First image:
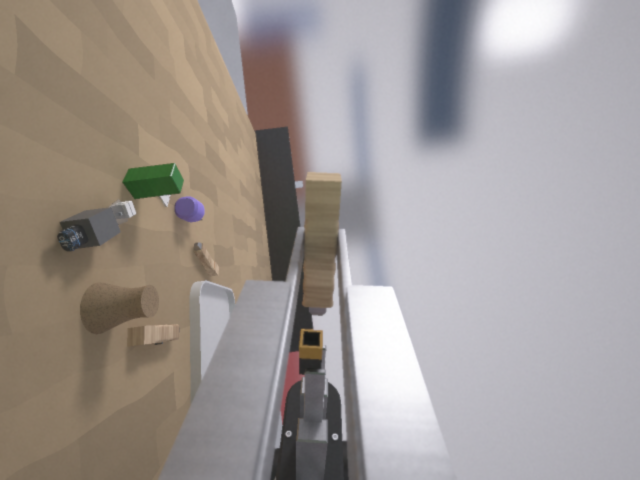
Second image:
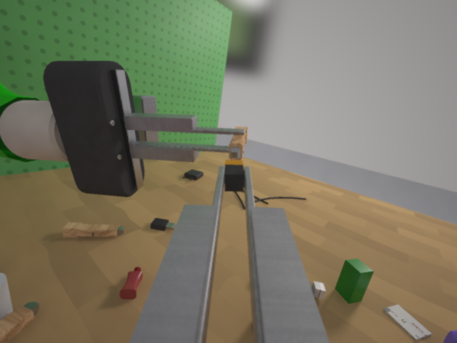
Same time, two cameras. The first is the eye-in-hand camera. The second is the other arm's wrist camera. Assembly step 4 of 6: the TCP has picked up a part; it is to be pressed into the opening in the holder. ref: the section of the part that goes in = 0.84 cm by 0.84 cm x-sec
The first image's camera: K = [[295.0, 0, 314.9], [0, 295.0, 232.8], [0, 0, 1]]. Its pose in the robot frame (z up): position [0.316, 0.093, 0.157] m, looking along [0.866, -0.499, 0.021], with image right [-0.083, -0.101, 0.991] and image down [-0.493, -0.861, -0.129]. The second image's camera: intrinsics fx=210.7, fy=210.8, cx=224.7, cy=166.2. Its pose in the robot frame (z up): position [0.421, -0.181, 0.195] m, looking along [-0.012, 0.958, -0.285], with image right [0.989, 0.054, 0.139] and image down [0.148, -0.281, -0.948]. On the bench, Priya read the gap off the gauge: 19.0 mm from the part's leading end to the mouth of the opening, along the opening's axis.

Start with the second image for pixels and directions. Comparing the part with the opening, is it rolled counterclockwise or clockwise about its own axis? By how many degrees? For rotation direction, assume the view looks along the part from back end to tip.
0 degrees

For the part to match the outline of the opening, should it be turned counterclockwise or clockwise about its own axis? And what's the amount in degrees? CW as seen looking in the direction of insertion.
0 degrees

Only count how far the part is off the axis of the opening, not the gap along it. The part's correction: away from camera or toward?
Away from the camera.
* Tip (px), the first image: (317, 312)
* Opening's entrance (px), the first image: (311, 338)
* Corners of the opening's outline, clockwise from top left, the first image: (303, 331), (320, 332), (319, 346), (302, 345)
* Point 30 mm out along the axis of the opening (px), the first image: (313, 298)
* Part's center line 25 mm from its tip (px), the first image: (319, 270)
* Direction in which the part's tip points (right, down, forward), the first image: [-0.03, 0.91, 0.42]
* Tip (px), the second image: (234, 154)
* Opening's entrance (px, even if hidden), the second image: (233, 167)
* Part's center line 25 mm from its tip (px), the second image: (237, 145)
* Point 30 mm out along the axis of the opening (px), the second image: (232, 153)
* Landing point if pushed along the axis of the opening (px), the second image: (235, 164)
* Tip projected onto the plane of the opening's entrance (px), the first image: (316, 337)

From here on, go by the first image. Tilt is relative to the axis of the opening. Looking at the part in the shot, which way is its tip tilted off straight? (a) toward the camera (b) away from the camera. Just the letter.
a
